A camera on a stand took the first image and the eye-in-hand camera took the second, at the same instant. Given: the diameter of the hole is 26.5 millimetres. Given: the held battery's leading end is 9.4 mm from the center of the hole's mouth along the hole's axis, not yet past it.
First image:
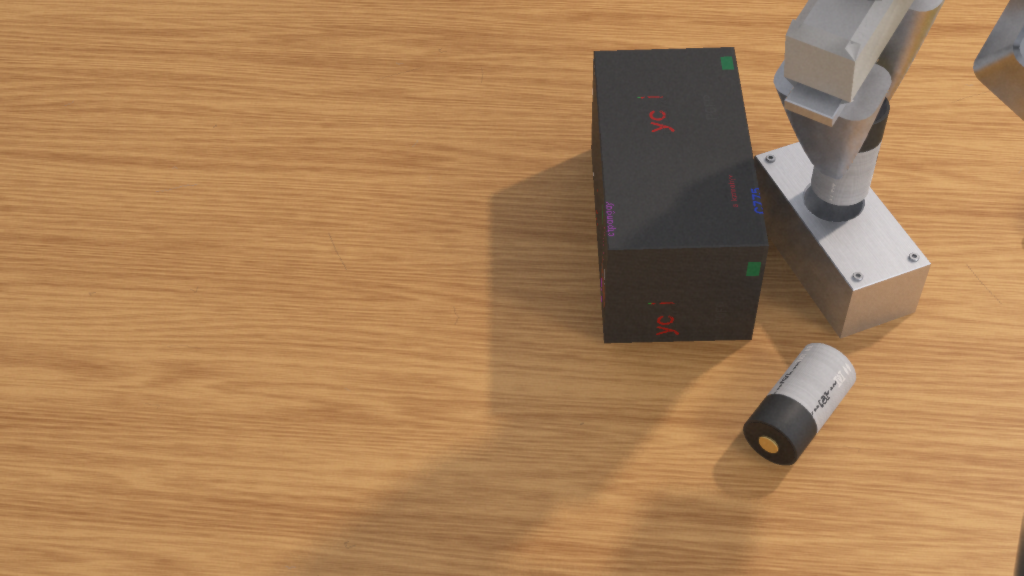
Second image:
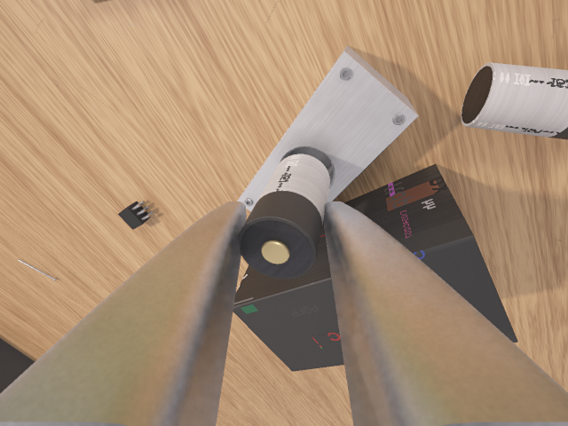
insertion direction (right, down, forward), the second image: [0.22, -0.55, 0.80]
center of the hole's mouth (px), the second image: (306, 174)
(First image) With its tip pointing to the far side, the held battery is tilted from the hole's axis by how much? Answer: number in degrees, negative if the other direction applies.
0
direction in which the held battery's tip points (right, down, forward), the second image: [0.22, -0.55, 0.80]
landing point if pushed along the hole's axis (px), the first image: (836, 199)
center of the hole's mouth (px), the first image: (833, 199)
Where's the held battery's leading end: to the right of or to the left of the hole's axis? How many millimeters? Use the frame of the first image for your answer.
right, 1.2 mm
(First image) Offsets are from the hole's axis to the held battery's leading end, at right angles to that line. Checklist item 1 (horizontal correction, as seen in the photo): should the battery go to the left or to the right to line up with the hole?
Left
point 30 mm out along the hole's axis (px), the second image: (294, 206)
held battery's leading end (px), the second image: (301, 180)
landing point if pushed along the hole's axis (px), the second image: (305, 171)
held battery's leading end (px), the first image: (839, 185)
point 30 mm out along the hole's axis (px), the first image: (844, 152)
